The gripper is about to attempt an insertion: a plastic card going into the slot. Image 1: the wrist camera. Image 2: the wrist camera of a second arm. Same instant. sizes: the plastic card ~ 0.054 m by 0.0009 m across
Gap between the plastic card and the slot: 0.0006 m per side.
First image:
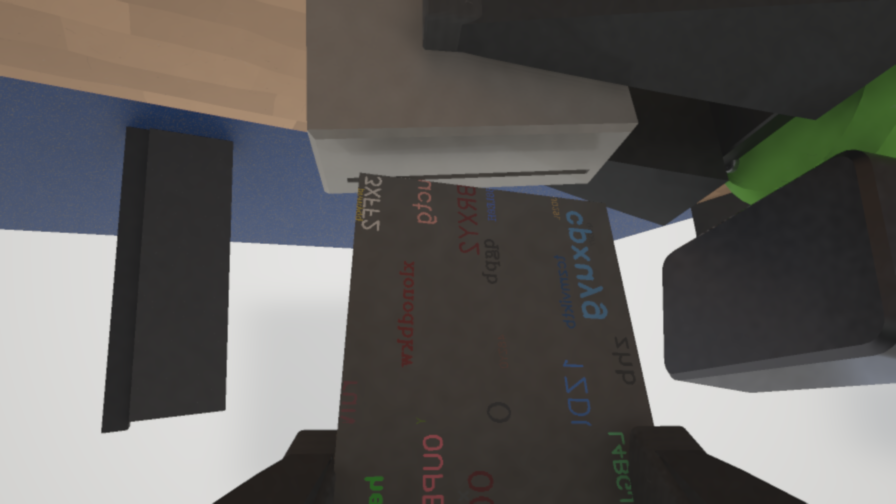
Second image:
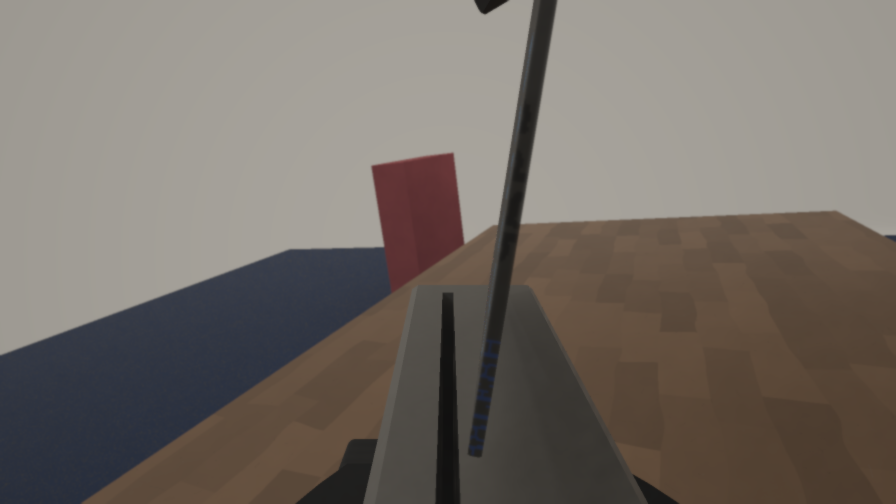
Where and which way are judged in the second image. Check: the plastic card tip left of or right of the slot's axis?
right

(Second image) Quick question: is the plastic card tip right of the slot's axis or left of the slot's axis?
right

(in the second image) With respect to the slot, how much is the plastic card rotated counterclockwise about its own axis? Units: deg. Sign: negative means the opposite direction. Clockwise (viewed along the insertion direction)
-7.0

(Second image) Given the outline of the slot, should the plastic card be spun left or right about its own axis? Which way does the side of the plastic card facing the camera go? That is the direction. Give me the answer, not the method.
right

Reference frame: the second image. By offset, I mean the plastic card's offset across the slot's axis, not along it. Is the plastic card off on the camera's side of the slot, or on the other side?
the camera's side

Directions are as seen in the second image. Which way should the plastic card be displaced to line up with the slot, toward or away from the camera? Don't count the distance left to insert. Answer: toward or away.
away

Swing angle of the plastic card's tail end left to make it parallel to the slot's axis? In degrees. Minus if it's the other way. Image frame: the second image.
7.8

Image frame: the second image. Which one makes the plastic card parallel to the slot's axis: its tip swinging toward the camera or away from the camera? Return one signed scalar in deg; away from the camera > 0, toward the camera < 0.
6.3

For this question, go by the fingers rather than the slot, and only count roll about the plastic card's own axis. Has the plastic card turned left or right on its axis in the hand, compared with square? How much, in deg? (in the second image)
left, 14.8°
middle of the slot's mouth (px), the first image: (472, 175)
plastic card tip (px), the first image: (489, 189)
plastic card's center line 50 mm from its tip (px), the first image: (509, 445)
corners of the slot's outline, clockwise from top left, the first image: (348, 177), (588, 169), (585, 173), (349, 182)
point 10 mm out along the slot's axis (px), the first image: (478, 216)
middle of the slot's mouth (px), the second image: (447, 365)
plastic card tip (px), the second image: (486, 329)
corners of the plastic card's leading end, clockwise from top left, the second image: (488, 284), (493, 285), (482, 447), (468, 444)
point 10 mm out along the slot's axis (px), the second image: (447, 292)
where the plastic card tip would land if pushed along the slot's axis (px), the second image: (485, 373)
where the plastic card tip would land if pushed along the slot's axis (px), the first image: (485, 164)
